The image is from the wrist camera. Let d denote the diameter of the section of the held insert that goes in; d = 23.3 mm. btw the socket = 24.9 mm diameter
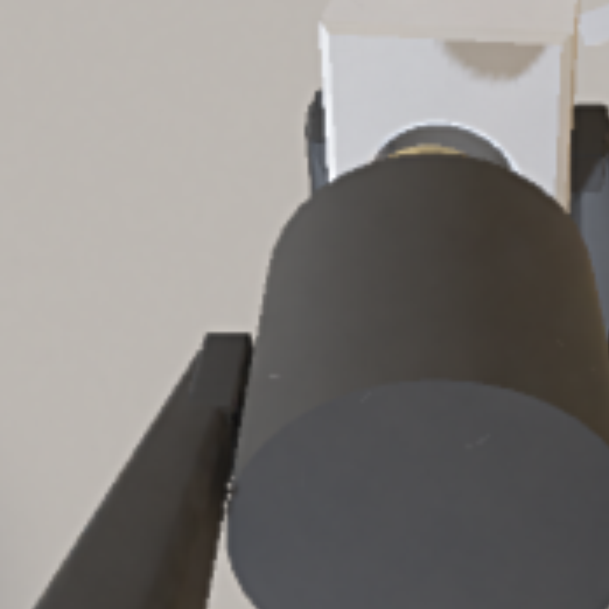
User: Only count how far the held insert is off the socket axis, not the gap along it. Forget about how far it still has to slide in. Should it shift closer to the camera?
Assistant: No
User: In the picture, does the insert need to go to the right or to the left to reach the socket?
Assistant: It needs to go to the right.
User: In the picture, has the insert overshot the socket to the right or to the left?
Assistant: It has overshot to the left.
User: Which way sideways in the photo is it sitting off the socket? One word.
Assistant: left
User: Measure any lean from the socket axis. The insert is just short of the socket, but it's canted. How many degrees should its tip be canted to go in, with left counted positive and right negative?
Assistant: -9°
